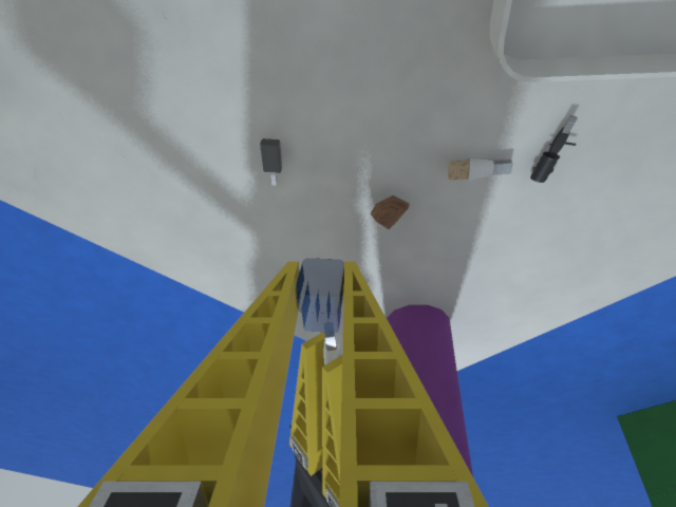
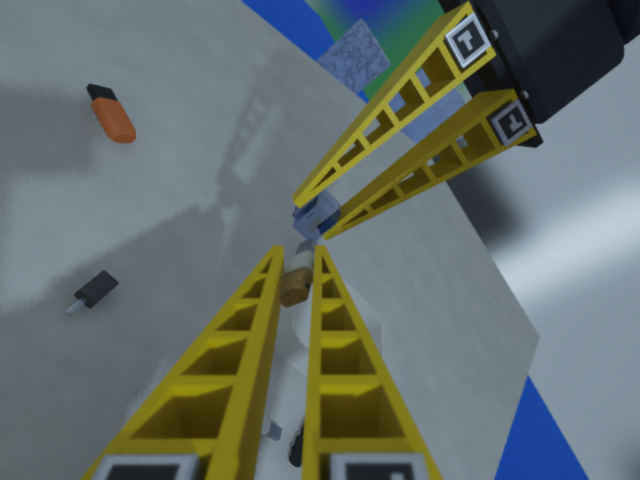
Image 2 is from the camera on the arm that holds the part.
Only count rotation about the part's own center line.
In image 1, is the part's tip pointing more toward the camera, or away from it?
toward
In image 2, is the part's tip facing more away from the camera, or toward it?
away
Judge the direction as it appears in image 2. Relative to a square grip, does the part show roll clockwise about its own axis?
no
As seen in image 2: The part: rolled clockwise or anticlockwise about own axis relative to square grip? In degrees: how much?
31° anticlockwise
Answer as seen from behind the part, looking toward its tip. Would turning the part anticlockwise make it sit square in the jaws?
no
